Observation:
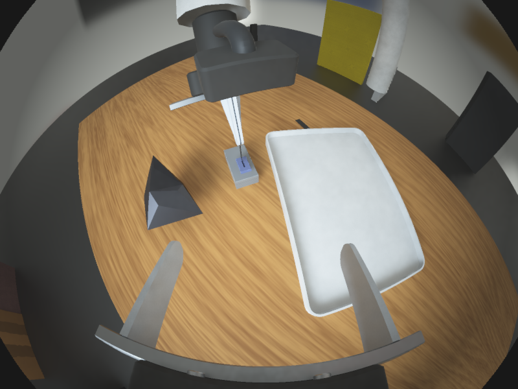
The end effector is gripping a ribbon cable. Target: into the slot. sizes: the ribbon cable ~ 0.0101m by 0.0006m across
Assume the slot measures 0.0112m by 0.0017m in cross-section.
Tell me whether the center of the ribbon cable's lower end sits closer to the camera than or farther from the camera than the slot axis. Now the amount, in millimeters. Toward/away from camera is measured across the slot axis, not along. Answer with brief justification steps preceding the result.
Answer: Tip at (241, 159), slot at (243, 163)
Gap along the axis ≈ 2.2 mm
Pushed straight in, it lands at (241, 160)
Its miss has a component of 3.1 px farther from the camera
Scale that way ≈ 0.61 px/mm
Offset = 3.1 / 0.61 = 5.1 mm
Answer: Farther, 5.1 mm
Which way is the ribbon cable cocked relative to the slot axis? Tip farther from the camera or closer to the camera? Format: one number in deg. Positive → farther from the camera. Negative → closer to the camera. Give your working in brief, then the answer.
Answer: If it were straight, the ribbon cable would be seen about 41° from end-on
It's seen about 41° from end-on
Its tail end leans 41 - 41 = 0°
Answer: 0
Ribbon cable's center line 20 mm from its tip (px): (240, 148)
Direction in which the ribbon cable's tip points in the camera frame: [0.00, 0.49, 0.87]
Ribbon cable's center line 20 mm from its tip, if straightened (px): (240, 148)
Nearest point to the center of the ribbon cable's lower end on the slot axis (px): (243, 162)
